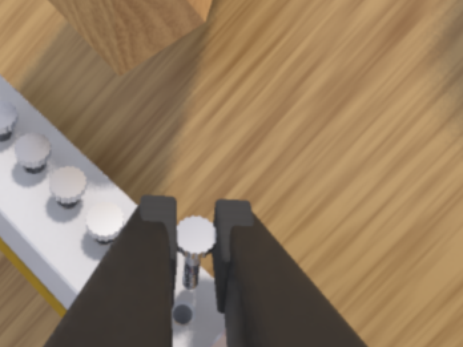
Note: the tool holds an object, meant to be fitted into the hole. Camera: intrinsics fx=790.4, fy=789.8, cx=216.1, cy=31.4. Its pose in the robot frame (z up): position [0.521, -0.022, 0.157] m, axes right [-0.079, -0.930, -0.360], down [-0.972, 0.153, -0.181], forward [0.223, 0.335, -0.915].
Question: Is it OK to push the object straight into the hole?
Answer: No. Tilt the object's rear end 2.2 degrees right and 3.0 degrees toward the camera, pivoting on its leading end. Shift the object 4.3 mm toward the camera. Then push it straight in.
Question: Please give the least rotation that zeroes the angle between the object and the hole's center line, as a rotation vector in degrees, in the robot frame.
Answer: [1, -3, -2]
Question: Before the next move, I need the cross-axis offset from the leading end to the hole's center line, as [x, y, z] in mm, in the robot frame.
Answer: [-3.6, 0.3, 2.4]
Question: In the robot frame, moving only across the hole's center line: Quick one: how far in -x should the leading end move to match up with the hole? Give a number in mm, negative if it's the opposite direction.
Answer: +3.6
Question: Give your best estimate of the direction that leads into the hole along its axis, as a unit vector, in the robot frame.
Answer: [-0.47, 0.45, -0.76]
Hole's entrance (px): (182,313)
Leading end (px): (190,282)
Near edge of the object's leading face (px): (188,290)
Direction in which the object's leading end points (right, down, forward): [-0.08, 0.70, 0.71]
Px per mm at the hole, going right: 5.4
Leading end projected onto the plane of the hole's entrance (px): (188,291)
